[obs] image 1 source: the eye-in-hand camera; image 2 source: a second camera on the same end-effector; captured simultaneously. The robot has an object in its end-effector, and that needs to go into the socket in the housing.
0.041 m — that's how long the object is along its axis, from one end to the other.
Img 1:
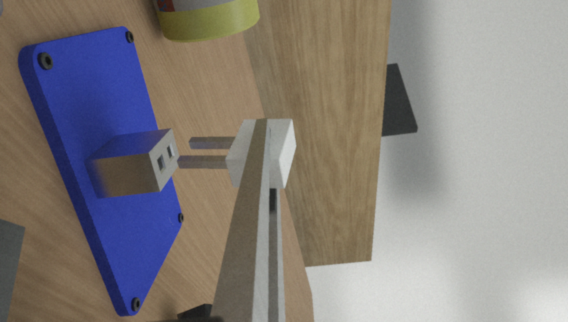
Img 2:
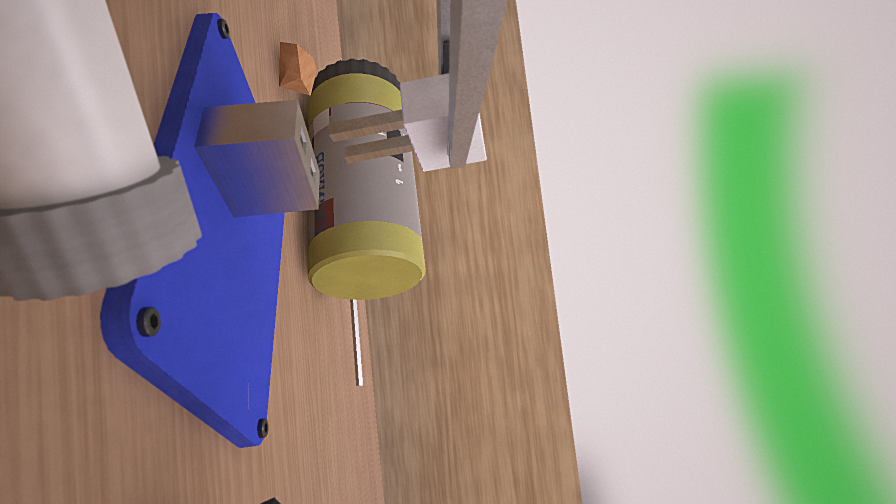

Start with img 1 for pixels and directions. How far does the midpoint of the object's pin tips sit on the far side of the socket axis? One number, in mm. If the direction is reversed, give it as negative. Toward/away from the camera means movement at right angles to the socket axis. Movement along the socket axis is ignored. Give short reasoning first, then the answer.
Img 1: tip at (185, 152), socket at (166, 157)
Img 2: tip at (338, 144), socket at (308, 157)
Let g be the gap along the axis, d the offset away from img 1's camera, and s the offset downward in img 1
s ≈ -1.3 mm
In img 1 it looks 7.4 mm out along the axis: 0.93 g + 0.37 d = 7.4
In img 2 it looks -2.7 mm across the axis (down is positive): 0.93 d + 0.38 s = -2.7
Solving: g = 8.9 mm, d = -2.4 mm
Answer: -2.4
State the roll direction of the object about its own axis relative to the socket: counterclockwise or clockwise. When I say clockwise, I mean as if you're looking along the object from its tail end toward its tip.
counterclockwise
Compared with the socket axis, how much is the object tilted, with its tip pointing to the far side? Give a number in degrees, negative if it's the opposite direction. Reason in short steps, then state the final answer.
If it were straight, the object would be seen about 71° from end-on
It's seen about 63° from end-on
Its tail end leans 71 - 63 = 8° to the near side, so its tip points to the far side
Answer: 8
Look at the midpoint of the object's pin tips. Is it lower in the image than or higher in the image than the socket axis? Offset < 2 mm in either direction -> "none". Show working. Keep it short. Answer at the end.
Tip at (185, 152), socket at (166, 157)
Gap along the axis ≈ 9.0 mm
Pushed straight in, it lands at (163, 154)
Its miss has a component of 3.3 px toward the top of the picture
Scale that way ≈ 2.53 px/mm
Offset = 3.3 / 2.53 = 1.3 mm
Answer: none
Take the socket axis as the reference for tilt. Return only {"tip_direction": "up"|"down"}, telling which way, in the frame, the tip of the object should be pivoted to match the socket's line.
{"tip_direction": "down"}
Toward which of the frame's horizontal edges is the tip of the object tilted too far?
Toward the top edge
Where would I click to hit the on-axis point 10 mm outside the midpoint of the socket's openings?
(190, 154)
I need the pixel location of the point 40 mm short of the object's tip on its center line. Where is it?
(285, 152)
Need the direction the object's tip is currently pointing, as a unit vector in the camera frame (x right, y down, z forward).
[-0.97, -0.01, 0.23]
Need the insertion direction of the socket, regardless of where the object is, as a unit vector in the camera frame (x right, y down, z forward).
[-0.99, 0.12, 0.09]
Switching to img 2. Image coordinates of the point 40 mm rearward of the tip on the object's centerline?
(475, 118)
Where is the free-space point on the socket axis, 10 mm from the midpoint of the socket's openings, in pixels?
(343, 153)
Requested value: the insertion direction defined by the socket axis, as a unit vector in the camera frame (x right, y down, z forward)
[-0.99, 0.10, -0.07]
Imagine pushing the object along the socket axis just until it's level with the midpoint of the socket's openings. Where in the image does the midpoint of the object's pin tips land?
(307, 147)
